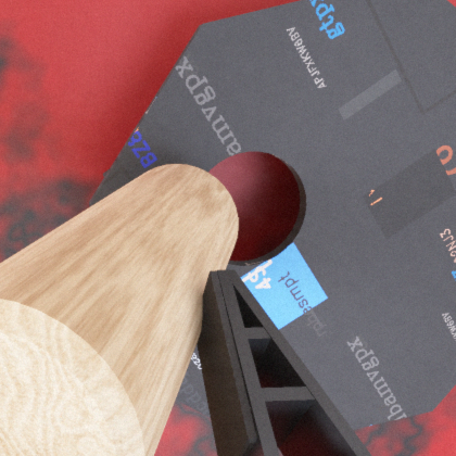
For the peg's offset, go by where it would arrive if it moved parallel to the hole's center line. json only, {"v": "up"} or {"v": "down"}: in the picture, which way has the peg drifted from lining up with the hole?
{"v": "down"}
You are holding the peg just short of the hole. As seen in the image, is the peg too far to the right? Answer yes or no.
No
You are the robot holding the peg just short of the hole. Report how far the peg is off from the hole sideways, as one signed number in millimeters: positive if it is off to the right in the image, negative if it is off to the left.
-20 mm
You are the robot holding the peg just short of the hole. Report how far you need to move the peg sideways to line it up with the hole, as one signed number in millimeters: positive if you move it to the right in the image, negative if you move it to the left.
+20 mm
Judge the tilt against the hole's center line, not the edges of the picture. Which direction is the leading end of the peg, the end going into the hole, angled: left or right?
right
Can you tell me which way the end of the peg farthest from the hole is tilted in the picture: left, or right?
Left
